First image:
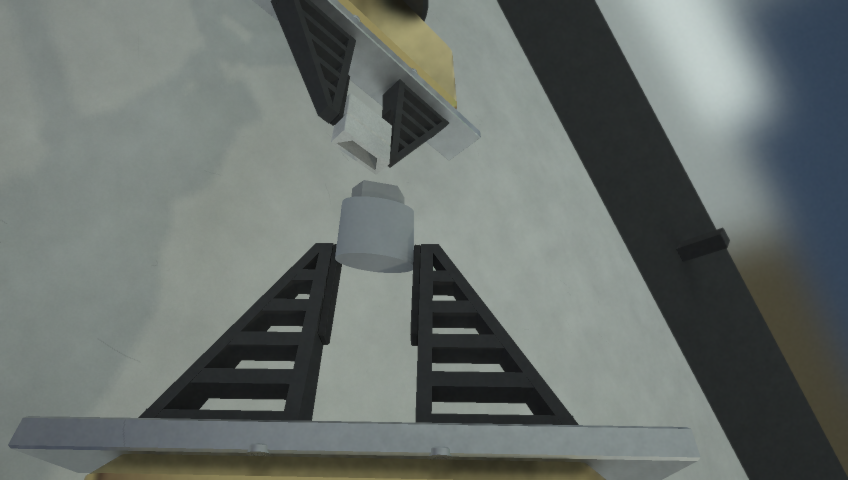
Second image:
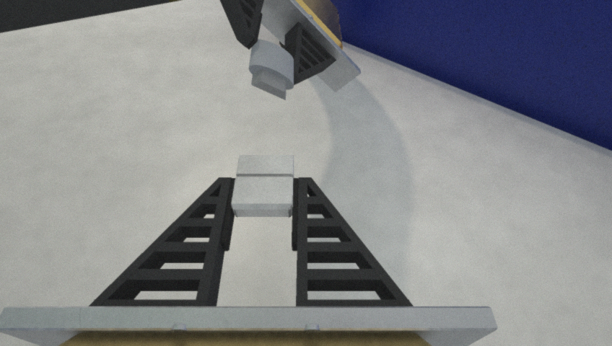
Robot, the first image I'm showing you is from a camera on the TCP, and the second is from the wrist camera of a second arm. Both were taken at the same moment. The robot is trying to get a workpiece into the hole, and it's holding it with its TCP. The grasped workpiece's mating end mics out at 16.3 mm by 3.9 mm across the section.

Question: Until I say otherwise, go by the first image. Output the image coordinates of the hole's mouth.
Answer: (360, 153)
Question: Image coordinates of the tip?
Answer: (379, 187)
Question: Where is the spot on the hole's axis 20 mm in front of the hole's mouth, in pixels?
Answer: (355, 192)
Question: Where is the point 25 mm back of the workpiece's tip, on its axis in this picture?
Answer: (376, 252)
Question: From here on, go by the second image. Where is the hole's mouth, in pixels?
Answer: (267, 161)
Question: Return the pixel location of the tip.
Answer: (270, 89)
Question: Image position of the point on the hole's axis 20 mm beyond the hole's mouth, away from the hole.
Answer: (270, 126)
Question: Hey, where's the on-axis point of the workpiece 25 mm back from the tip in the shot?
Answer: (273, 56)
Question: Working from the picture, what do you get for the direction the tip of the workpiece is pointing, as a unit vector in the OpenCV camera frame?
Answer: [0.02, 0.78, -0.62]
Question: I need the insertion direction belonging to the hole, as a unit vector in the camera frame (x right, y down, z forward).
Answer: [0.00, 0.78, -0.62]
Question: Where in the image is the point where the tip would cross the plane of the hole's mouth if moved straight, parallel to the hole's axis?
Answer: (265, 137)
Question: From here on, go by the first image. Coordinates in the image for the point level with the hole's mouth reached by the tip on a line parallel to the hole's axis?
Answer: (384, 130)
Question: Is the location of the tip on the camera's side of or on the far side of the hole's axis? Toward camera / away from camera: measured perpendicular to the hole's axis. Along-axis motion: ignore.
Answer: Camera's side
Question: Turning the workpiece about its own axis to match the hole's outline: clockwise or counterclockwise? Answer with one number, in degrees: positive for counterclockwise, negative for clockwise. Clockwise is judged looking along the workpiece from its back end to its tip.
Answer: -30.8
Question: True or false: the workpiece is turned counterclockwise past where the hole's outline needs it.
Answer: True
